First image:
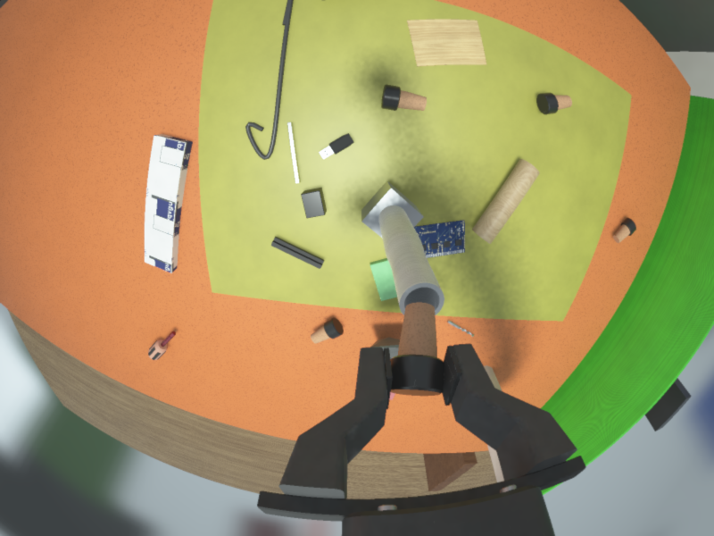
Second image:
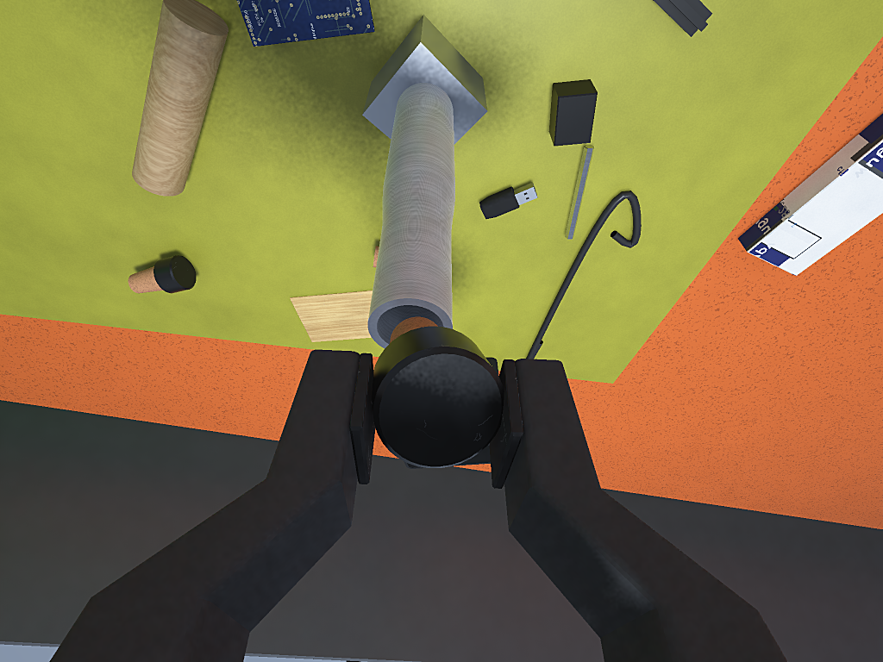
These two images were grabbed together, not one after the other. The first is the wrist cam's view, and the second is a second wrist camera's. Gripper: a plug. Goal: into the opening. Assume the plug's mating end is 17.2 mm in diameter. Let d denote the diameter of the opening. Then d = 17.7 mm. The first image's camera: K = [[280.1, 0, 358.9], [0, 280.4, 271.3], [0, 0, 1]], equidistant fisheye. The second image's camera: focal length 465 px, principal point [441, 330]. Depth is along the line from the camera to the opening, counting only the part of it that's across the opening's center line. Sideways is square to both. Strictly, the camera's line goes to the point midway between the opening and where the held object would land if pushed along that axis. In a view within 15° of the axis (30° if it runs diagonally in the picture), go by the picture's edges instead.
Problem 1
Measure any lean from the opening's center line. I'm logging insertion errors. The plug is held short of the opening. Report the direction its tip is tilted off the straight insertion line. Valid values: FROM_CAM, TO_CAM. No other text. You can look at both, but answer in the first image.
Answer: TO_CAM
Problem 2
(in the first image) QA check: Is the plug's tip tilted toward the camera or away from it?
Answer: The tip is tilted 27° toward the camera.
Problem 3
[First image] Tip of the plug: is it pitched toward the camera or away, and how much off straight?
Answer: Toward, 27°
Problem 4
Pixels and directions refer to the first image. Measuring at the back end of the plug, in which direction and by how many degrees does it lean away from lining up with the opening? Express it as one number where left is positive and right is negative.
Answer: +18°
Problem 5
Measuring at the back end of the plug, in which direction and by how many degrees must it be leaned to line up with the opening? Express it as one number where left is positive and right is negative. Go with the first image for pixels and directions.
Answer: -18°
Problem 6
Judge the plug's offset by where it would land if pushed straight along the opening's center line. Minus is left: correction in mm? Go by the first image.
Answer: 1.8 mm
